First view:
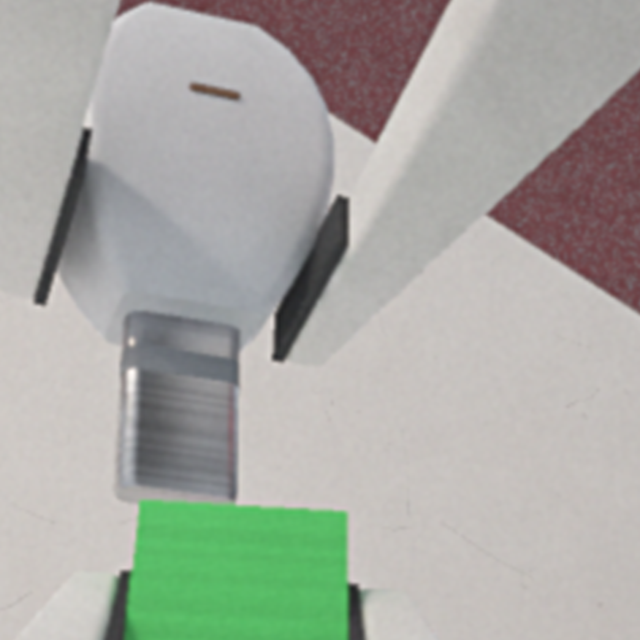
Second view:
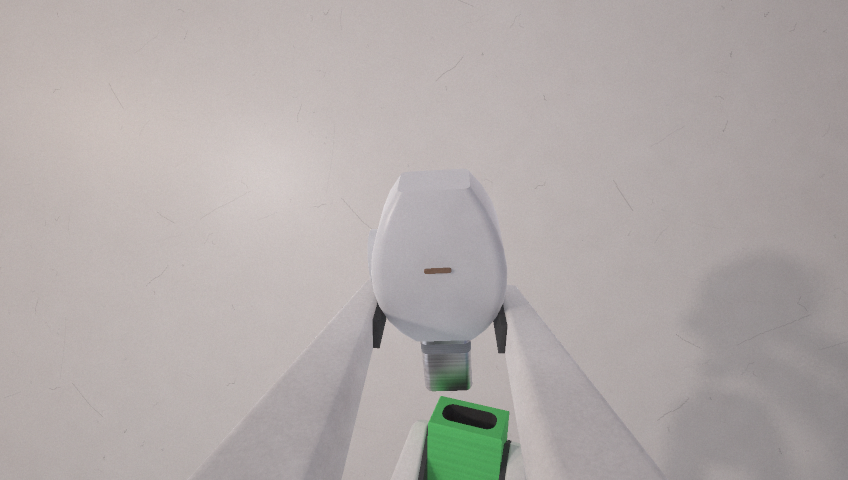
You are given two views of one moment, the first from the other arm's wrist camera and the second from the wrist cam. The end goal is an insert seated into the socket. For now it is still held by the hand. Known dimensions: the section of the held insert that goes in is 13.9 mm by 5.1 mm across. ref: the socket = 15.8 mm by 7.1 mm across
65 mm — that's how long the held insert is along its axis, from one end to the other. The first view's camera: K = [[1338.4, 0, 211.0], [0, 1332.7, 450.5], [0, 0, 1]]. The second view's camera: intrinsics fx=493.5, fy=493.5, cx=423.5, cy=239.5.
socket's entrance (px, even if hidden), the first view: (241, 532)
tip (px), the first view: (175, 500)
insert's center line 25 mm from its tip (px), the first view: (182, 307)
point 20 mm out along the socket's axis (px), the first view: (250, 379)
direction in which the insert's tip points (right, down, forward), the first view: [-0.02, 0.90, -0.43]
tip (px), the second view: (448, 384)
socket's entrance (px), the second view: (469, 416)
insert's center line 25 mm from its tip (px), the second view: (443, 317)
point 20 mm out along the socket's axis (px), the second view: (472, 358)
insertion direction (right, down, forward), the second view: [0.00, 0.92, 0.38]
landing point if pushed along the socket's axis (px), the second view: (448, 401)
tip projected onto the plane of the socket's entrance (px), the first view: (171, 548)
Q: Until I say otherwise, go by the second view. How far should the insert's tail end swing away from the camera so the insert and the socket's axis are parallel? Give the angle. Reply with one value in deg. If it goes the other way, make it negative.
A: 7
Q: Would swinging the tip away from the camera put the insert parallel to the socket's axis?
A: no
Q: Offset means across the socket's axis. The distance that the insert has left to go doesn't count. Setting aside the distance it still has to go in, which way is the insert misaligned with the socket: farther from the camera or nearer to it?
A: Farther
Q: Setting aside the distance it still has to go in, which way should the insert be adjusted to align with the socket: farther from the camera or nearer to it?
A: Nearer
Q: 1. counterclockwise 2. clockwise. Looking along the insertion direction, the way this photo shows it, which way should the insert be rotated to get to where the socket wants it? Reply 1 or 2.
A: 2
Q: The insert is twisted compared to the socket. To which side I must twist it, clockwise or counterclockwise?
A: Clockwise
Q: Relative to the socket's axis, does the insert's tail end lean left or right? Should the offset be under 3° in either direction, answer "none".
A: left
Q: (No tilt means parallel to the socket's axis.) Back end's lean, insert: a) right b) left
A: b
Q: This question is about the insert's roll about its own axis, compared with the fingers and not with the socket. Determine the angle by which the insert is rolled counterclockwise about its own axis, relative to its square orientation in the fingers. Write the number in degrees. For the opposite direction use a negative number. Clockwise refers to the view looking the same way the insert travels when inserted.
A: 0
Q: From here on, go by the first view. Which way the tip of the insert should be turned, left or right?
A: It should be turned to the left.
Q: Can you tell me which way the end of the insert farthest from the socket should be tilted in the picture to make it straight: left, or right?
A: Right
